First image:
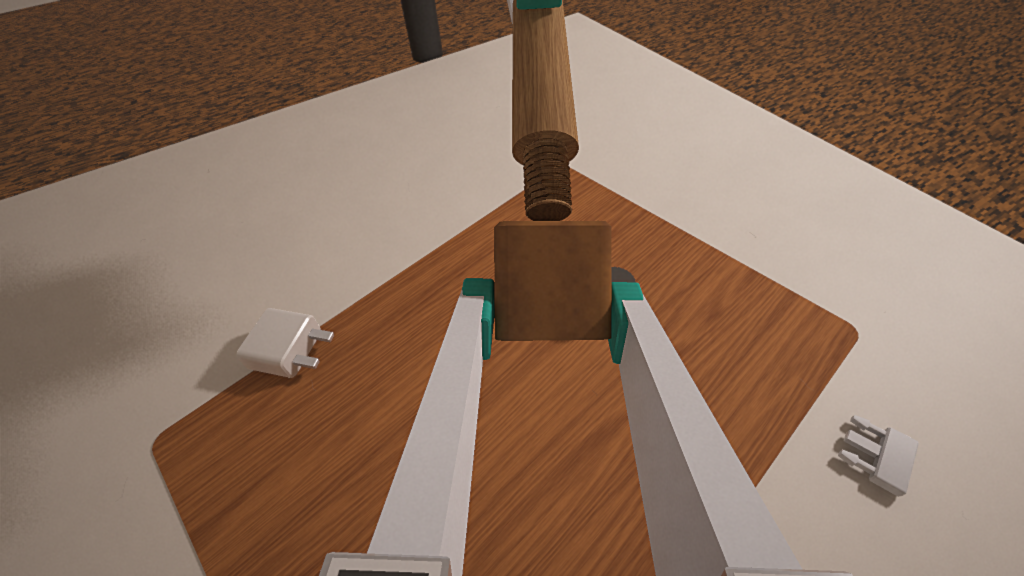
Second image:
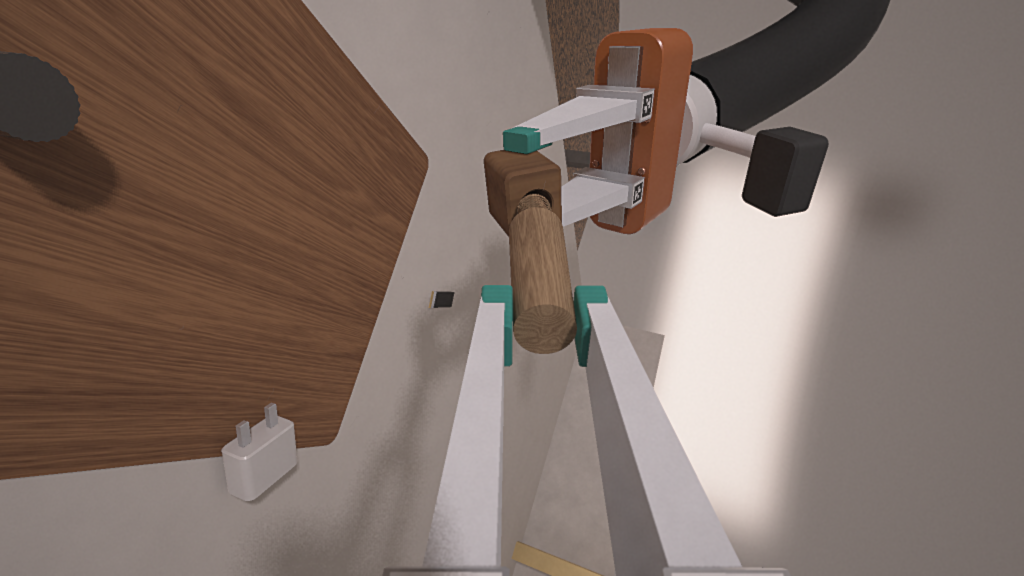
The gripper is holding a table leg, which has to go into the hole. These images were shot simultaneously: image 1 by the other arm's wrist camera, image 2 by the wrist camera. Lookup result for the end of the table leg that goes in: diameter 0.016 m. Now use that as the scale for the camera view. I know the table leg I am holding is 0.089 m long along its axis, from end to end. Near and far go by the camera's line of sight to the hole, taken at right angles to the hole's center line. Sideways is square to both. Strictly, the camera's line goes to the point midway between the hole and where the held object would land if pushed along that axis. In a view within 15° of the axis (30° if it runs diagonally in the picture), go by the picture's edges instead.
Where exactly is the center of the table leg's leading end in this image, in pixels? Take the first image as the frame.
(548, 213)
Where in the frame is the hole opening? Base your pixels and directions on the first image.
(546, 224)
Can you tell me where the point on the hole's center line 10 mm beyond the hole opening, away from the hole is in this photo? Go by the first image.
(545, 193)
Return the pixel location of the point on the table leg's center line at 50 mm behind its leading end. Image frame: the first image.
(542, 87)
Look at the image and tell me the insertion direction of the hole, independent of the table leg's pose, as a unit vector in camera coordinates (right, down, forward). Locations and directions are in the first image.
[0.01, 1.00, 0.04]
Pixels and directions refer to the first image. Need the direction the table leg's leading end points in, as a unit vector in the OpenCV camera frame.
[0.02, 0.95, -0.30]
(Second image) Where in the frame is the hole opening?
(536, 207)
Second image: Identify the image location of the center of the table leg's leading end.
(533, 209)
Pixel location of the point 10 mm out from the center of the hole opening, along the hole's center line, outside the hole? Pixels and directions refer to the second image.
(544, 215)
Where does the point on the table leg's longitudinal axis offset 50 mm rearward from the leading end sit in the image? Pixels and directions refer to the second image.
(539, 264)
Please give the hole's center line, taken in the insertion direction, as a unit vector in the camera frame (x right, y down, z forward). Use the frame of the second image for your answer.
[-0.33, -0.50, 0.80]
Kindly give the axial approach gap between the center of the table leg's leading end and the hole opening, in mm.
4.0 mm
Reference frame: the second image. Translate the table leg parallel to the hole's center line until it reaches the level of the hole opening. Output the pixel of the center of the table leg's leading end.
(530, 206)
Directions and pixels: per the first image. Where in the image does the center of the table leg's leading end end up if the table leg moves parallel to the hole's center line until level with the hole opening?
(548, 225)
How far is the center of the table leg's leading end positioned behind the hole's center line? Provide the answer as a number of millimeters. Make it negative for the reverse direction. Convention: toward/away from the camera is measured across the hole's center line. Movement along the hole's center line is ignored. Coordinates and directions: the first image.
2.9
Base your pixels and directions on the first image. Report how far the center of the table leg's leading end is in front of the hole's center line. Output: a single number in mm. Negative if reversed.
-2.9
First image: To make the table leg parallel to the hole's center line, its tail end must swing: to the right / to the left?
Right
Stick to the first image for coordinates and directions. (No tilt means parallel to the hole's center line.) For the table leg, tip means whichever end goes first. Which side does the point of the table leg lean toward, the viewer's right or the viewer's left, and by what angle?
The viewer's right, 3°
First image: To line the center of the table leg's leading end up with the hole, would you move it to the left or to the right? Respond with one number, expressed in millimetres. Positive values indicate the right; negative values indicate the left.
-0.9
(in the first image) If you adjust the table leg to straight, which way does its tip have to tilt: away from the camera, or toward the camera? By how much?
Away from the camera, 19 degrees
